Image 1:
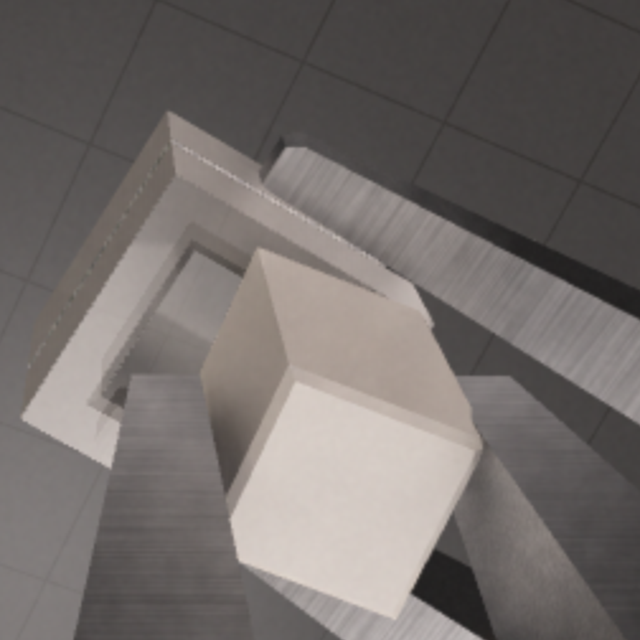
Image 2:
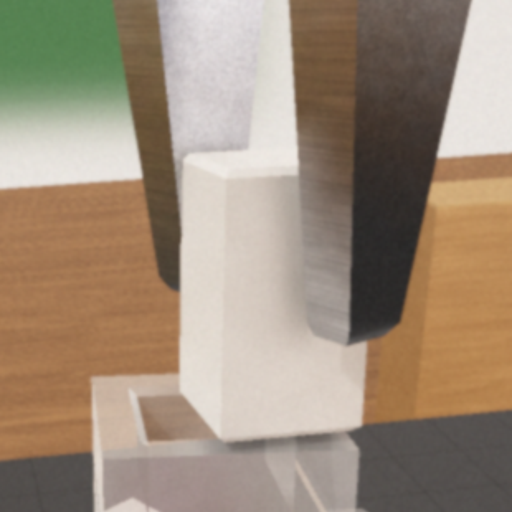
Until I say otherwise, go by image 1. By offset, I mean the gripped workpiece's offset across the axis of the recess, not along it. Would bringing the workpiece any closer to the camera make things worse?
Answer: Yes
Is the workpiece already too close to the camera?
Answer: Yes
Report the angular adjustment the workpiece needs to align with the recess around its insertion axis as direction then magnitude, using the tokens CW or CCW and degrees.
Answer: CW 8.7
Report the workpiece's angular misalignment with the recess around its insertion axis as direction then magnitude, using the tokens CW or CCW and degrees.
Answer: CCW 8.7
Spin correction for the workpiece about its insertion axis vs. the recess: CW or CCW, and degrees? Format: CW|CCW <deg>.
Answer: CW 8.7
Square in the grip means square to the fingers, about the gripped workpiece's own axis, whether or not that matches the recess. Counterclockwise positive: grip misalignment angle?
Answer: -22.1°
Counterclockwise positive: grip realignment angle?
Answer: +22.1°
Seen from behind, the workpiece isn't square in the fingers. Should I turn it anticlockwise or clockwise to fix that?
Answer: anticlockwise
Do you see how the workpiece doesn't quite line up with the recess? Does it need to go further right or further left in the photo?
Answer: It needs to go further left.
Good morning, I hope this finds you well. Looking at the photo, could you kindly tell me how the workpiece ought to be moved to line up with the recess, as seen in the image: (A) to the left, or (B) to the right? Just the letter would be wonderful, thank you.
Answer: A
